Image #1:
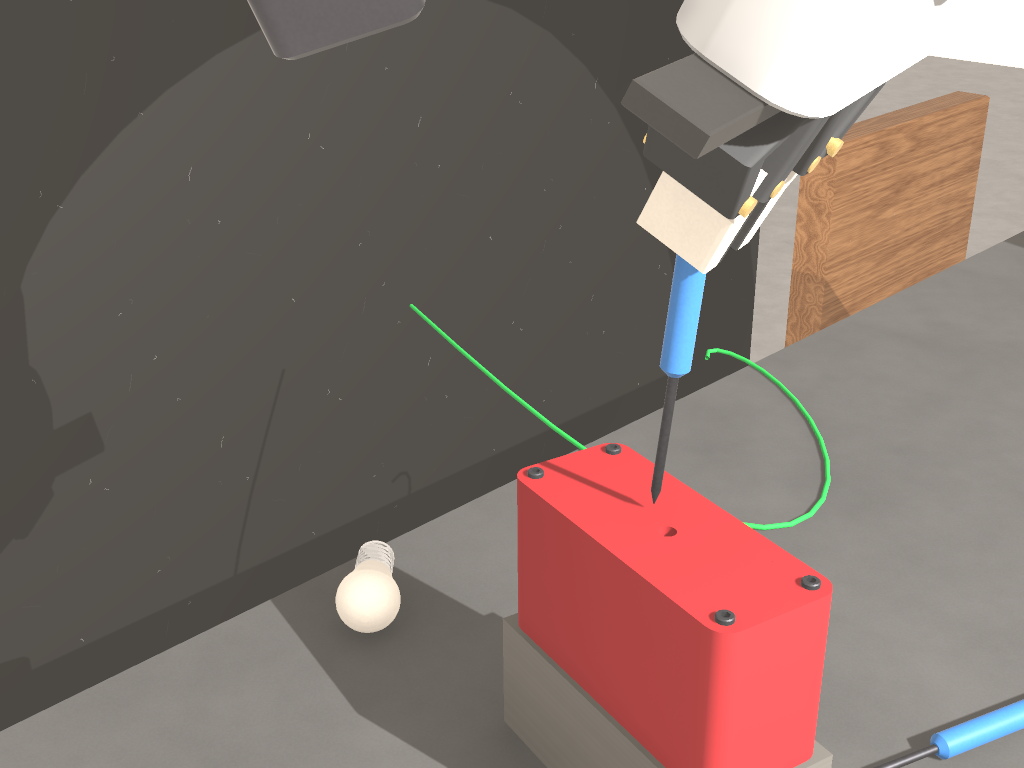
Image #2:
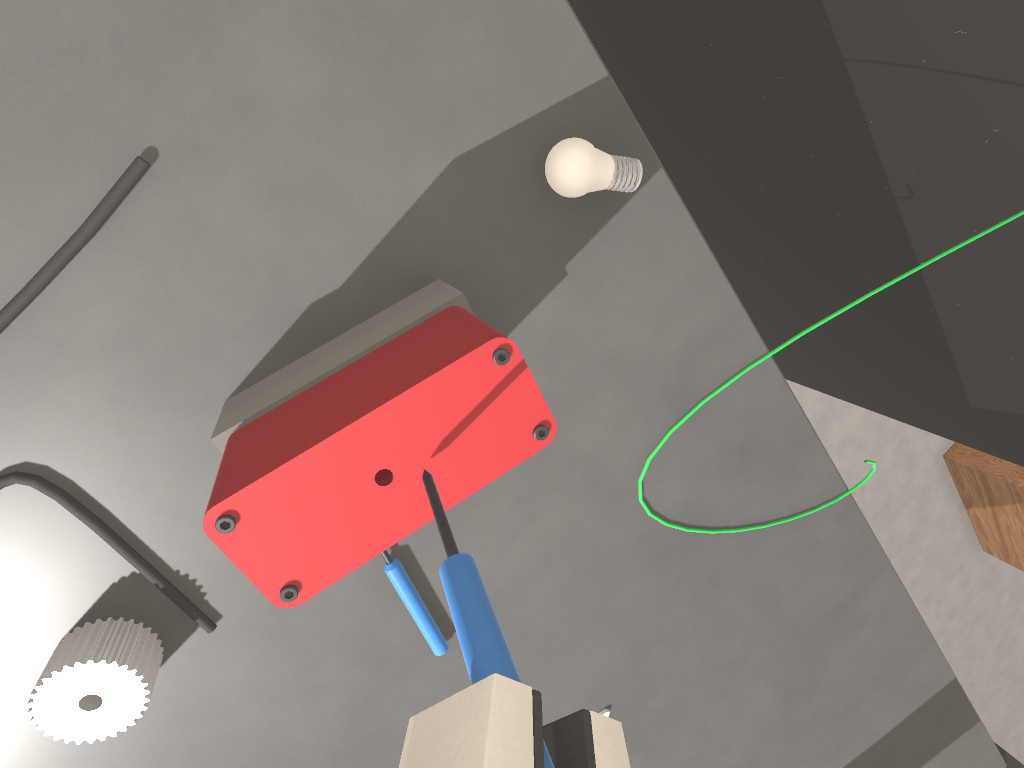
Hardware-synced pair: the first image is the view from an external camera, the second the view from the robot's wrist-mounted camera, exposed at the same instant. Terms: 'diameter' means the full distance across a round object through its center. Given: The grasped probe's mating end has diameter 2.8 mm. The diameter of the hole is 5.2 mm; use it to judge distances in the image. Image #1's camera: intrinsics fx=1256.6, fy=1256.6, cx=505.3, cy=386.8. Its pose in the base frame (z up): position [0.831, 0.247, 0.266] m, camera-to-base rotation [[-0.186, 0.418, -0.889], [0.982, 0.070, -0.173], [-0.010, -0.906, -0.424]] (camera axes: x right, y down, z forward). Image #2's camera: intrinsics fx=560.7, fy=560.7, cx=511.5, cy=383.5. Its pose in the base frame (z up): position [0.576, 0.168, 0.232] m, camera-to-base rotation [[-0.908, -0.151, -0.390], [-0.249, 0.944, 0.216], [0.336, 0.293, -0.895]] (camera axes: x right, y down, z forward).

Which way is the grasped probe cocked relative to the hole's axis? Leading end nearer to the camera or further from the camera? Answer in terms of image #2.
nearer
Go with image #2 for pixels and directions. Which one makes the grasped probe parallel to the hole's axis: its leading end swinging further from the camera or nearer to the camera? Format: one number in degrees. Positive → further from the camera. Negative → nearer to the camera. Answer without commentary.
4.6
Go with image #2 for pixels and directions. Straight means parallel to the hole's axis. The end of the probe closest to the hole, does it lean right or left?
It leans right.
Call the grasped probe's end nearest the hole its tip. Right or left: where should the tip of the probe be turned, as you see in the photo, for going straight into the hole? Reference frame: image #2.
left
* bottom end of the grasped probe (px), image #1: (653,503)
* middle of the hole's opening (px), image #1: (667,531)
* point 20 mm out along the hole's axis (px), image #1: (670,464)
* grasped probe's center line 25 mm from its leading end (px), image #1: (666,421)
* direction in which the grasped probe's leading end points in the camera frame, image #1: [-0.08, 0.89, 0.44]
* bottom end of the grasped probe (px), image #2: (424,469)
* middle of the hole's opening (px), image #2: (384,477)
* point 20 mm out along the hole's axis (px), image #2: (395,514)
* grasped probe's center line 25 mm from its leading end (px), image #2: (442,524)
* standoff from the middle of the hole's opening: 2.4 mm
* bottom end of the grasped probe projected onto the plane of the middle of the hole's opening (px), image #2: (422,466)
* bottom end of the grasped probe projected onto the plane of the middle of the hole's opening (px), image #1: (653,510)
